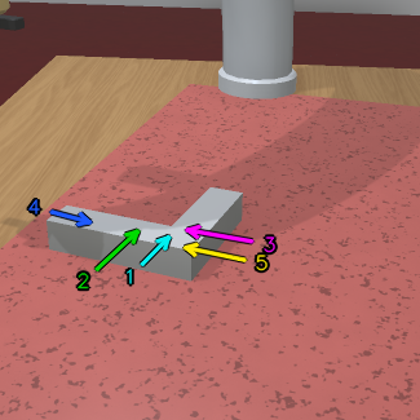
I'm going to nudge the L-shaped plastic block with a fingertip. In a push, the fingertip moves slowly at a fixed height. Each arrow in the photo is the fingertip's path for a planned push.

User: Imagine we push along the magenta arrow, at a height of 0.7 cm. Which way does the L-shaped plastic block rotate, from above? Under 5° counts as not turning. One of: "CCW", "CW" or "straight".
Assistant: CCW
